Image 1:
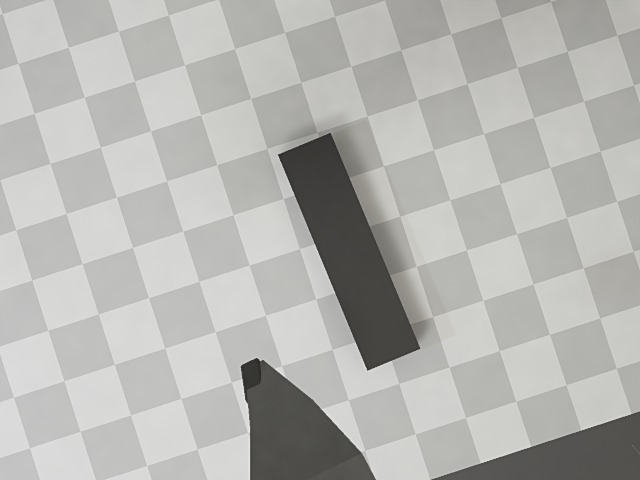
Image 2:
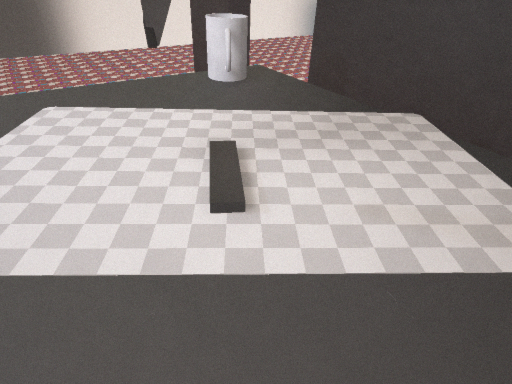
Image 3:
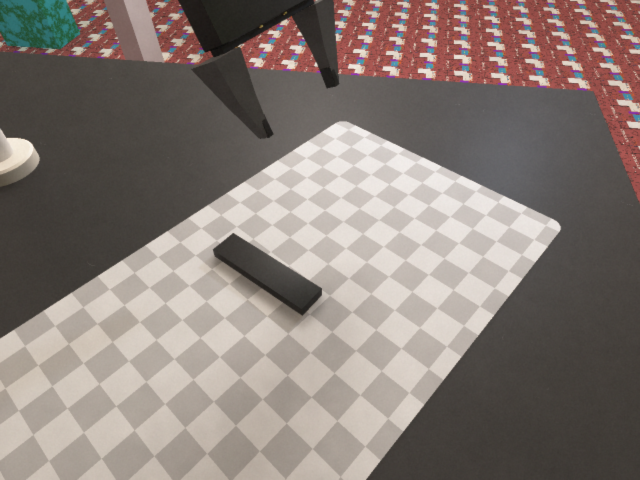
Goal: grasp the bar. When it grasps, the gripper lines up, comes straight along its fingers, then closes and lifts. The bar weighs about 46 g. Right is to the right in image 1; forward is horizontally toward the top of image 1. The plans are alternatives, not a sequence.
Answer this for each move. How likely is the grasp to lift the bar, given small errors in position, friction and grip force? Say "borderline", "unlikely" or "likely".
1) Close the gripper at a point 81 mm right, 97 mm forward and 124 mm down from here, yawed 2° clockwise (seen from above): borderline
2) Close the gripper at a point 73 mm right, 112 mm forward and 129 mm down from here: likely
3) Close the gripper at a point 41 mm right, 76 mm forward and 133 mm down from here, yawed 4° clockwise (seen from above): unlikely
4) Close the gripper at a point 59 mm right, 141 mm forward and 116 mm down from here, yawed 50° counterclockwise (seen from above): unlikely
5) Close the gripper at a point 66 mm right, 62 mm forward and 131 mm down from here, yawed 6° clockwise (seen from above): likely
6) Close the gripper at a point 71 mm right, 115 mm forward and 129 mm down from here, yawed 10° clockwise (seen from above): likely
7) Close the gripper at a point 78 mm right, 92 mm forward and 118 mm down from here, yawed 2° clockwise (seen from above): unlikely
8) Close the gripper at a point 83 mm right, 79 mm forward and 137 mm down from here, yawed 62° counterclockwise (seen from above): unlikely
